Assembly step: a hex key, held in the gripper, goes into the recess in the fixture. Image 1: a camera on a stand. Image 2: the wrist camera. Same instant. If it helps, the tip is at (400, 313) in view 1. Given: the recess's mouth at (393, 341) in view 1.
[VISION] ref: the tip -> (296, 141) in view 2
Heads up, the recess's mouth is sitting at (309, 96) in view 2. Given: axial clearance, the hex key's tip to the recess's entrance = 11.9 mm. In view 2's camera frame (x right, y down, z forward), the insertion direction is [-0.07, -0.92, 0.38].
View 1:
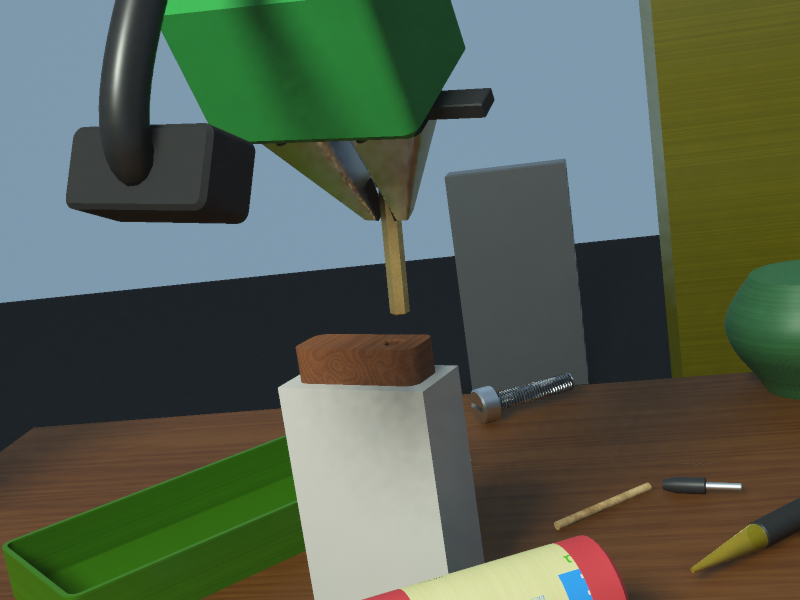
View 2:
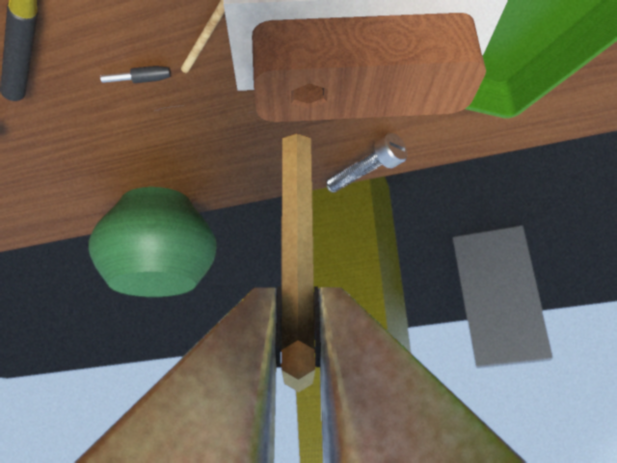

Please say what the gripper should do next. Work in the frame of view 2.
Tilt the hex key's rear end 3° right, pivoting on its tip. Move the hex key 4 mm right and 2 mm towards the camera. Then slide it straight in.
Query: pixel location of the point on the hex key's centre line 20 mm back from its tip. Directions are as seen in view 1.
(395, 265)
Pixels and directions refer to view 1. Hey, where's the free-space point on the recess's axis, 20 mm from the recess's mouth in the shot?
(386, 295)
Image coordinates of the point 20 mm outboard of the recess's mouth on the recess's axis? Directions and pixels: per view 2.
(314, 164)
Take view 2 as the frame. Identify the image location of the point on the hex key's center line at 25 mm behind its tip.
(297, 232)
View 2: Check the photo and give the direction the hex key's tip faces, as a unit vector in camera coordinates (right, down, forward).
[-0.01, -0.93, 0.38]
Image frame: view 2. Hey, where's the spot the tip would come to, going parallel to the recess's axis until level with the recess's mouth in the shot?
(294, 101)
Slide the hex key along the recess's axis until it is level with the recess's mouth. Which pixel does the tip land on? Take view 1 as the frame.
(404, 340)
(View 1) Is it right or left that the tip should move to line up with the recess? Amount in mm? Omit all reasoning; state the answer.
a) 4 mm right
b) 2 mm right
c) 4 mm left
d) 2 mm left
c
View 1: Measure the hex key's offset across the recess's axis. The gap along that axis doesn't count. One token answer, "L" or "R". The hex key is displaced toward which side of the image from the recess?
R
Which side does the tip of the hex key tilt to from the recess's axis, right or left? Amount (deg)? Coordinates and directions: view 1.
3° left
